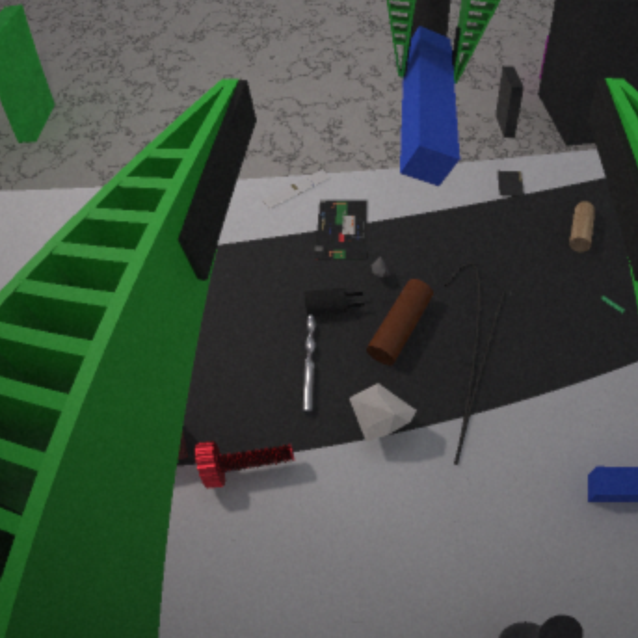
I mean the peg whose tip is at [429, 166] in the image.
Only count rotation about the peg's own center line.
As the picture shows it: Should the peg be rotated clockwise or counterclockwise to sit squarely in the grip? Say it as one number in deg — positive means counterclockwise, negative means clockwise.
17
